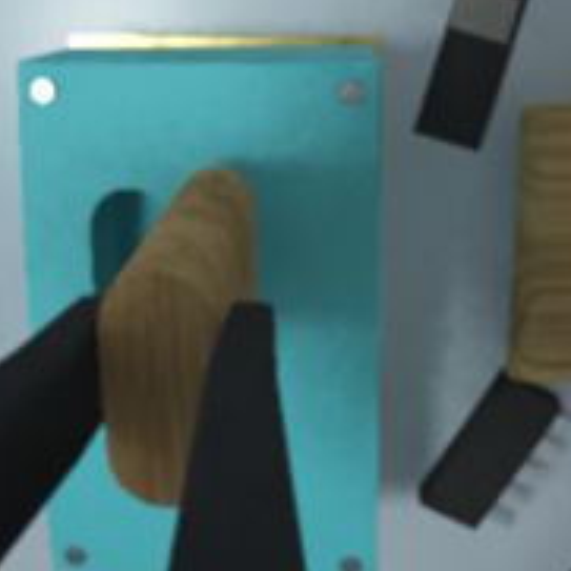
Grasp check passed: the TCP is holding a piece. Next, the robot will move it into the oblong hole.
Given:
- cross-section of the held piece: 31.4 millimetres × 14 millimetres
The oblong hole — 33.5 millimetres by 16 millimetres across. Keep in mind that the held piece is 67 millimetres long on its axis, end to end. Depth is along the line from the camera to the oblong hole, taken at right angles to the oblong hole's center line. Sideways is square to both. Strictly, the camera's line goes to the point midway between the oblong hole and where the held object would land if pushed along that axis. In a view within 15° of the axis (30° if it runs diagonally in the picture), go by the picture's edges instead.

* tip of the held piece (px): (218, 250)
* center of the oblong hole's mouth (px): (131, 272)
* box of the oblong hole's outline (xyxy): [89, 189, 174, 351]
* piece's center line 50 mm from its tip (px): (179, 346)
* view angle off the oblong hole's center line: 20°
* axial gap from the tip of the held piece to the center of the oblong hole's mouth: 8 mm
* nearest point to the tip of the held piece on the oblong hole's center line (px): (123, 284)
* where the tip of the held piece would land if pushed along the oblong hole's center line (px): (222, 238)
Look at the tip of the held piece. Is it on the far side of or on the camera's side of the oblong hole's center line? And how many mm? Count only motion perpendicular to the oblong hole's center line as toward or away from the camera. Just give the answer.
camera's side, 15 mm
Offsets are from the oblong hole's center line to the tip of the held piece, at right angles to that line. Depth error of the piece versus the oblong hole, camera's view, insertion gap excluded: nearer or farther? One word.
nearer
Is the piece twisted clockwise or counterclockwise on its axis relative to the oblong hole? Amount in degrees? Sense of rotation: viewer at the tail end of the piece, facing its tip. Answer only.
0°
